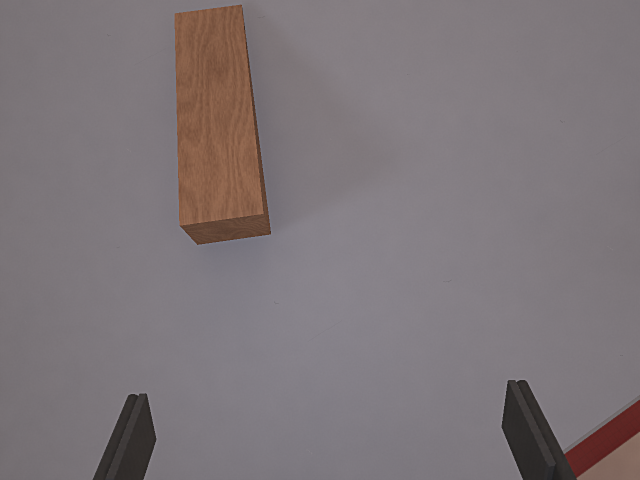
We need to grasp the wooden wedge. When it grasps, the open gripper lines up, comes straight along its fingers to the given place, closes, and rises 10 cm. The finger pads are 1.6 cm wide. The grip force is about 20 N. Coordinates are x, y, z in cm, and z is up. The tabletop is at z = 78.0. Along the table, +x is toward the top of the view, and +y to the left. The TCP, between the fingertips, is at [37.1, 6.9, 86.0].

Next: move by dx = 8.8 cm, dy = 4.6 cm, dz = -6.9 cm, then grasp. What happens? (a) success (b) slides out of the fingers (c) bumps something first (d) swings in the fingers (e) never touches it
a

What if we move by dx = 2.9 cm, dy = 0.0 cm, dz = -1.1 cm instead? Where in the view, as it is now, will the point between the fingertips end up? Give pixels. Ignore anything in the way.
[327, 308]

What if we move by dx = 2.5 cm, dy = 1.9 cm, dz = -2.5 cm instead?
[267, 325]

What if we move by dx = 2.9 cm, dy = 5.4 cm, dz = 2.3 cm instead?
[105, 289]

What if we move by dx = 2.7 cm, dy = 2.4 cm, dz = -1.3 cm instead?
[248, 313]
